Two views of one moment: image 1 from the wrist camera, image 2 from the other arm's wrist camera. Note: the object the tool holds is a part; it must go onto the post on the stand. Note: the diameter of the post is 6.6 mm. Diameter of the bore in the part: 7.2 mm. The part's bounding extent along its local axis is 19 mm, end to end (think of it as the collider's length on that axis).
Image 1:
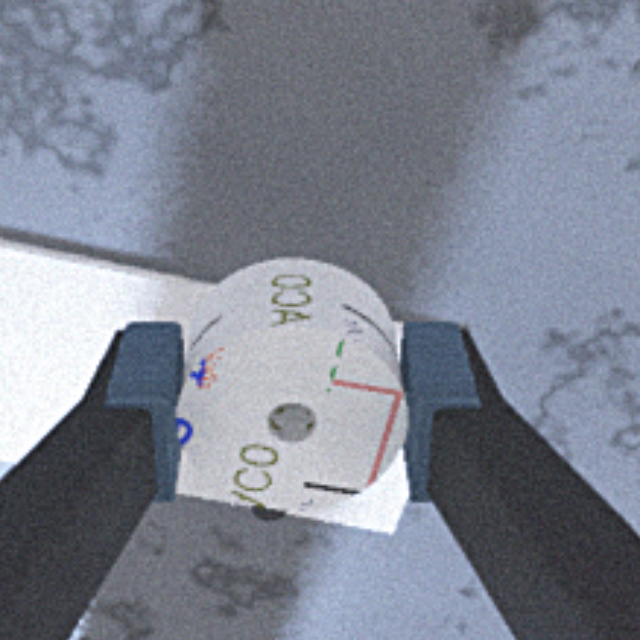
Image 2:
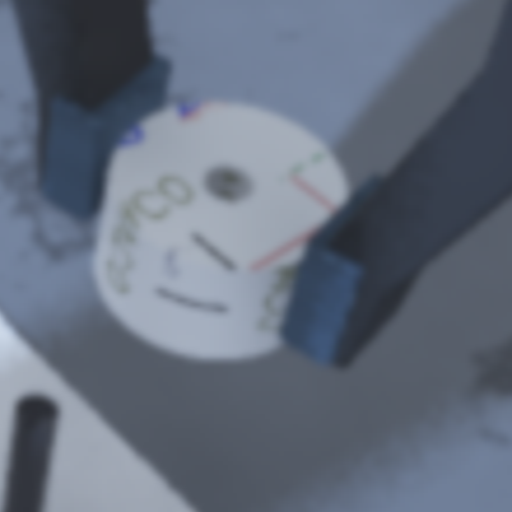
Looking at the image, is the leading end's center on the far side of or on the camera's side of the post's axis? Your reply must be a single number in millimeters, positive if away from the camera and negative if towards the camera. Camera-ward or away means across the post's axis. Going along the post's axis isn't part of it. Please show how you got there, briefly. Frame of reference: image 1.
Image 1: leading end at (292, 347), post at (269, 511)
Image 2: leading end at (206, 275), post at (37, 406)
Let g be the gap along the axis, d the offset away from image 1's camera, and s the offset to the right in image 1
s ≈ 3.4 mm
In image 1 it looks -25.0 mm out along the axis: 0.69 g + 0.72 d - 0.01 s = -25.0
In image 2 it looks 22.7 mm out along the axis: 0.63 g - 0.65 d - 0.41 s = 22.7
Solving: g = 1.2 mm, d = -35.9 mm
Final answer: -35.9
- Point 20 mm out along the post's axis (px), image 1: (266, 603)
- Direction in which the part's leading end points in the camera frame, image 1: [0.00, -0.44, 0.90]
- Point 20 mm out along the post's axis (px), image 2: (50, 311)
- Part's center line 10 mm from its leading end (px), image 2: (218, 227)
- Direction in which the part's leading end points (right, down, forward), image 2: [-0.03, 0.58, 0.81]
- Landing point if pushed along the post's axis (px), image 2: (205, 280)
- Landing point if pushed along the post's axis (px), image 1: (292, 343)
